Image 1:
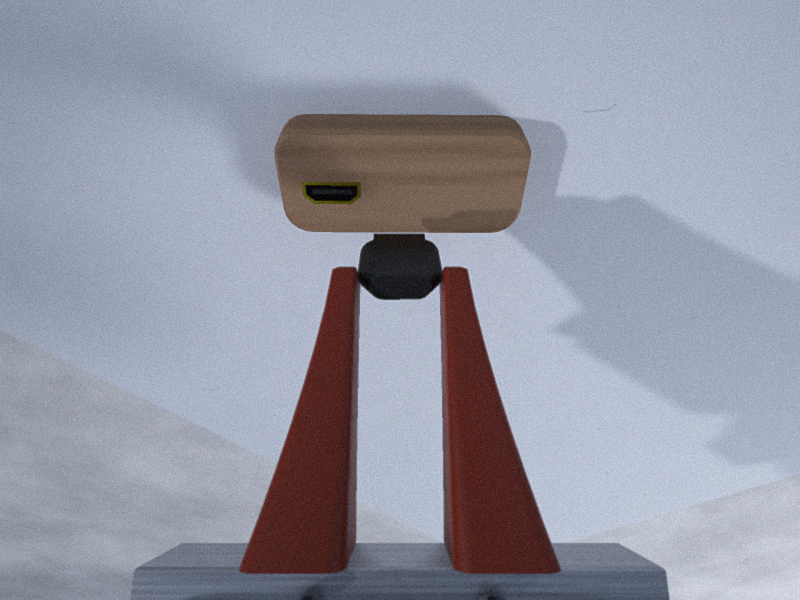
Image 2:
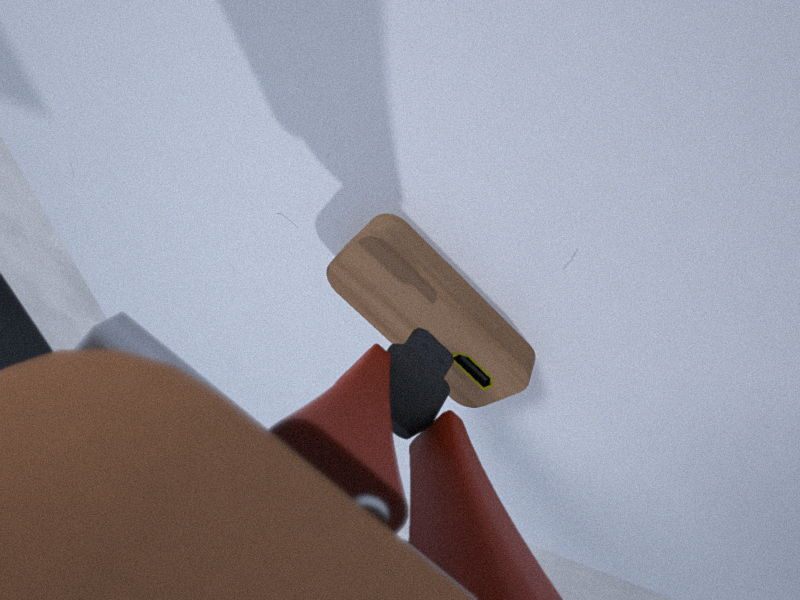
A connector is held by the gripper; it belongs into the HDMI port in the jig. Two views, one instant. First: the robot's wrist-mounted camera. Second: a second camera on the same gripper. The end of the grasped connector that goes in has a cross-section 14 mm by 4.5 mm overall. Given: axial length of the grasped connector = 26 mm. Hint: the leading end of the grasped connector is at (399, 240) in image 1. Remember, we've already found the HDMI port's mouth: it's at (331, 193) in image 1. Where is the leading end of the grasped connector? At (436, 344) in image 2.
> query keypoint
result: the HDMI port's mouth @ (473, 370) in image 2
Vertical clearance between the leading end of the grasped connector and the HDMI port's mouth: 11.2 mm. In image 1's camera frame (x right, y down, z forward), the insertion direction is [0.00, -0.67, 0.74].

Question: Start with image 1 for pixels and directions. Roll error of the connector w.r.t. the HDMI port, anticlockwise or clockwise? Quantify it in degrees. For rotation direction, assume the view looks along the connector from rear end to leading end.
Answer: 0°

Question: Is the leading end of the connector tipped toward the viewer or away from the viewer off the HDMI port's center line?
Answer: away

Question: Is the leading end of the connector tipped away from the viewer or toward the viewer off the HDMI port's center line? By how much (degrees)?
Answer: away, 11°

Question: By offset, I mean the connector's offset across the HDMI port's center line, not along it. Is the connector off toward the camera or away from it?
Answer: away

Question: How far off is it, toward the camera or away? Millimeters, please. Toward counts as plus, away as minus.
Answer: -5.8 mm
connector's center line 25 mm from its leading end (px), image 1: (400, 284)
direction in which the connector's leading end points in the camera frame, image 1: [-0.01, -0.52, 0.86]
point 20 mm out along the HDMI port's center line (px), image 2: (454, 420)
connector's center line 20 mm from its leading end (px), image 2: (400, 400)
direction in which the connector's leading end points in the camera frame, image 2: [0.50, -0.66, 0.56]
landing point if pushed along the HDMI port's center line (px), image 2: (448, 318)
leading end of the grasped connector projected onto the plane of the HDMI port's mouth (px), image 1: (399, 218)
